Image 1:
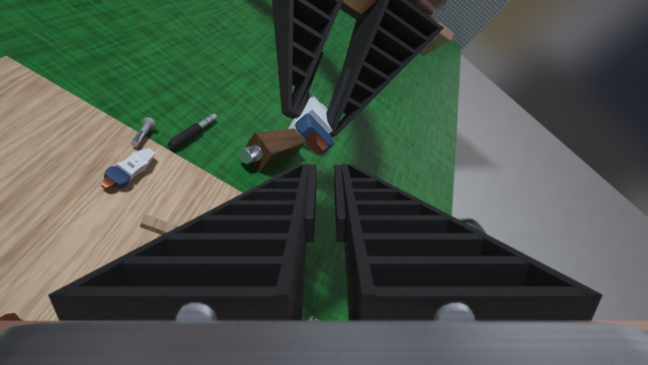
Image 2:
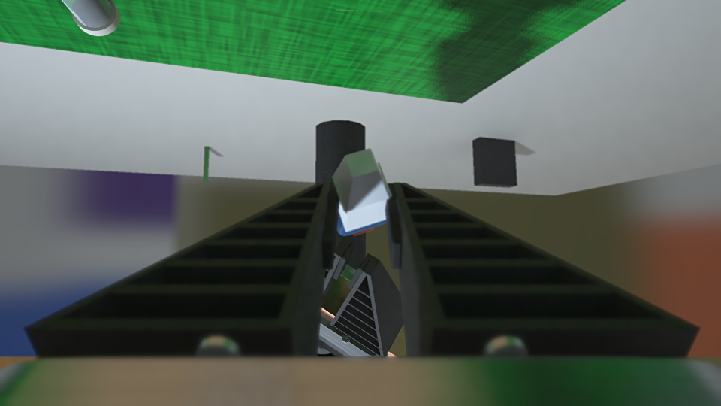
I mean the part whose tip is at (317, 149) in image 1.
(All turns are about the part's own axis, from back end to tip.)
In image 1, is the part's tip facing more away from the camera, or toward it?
Toward
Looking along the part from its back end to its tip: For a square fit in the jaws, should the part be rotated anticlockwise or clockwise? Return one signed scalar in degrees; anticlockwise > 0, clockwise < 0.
-18
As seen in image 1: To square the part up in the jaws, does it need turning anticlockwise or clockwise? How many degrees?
18° anticlockwise
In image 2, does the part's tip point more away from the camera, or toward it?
Away
